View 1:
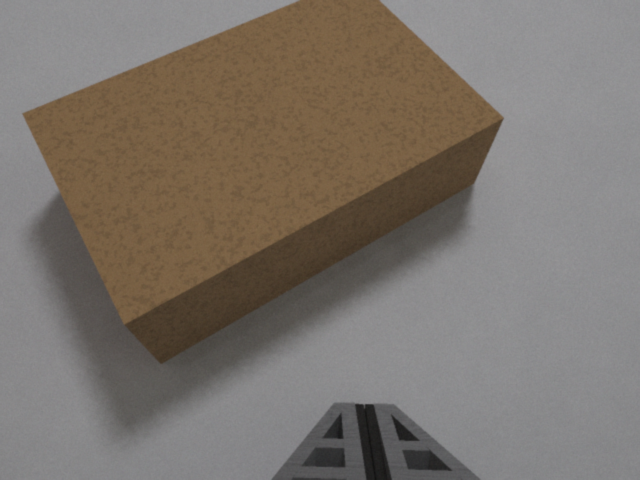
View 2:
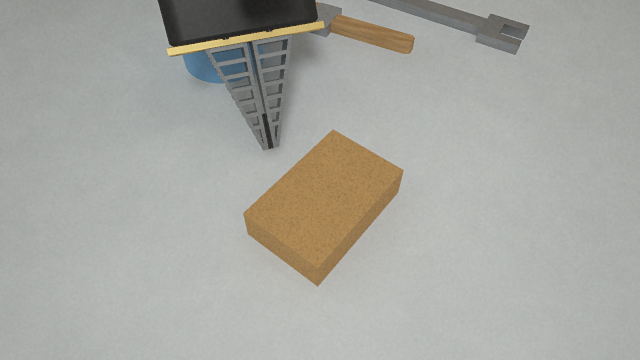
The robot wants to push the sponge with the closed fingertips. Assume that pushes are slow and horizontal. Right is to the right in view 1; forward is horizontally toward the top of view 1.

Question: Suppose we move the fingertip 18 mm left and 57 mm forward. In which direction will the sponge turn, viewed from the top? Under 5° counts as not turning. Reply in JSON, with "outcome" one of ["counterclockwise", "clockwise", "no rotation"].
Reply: {"outcome": "no rotation"}

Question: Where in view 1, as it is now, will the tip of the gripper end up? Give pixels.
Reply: (289, 213)

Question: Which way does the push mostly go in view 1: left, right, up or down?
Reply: up
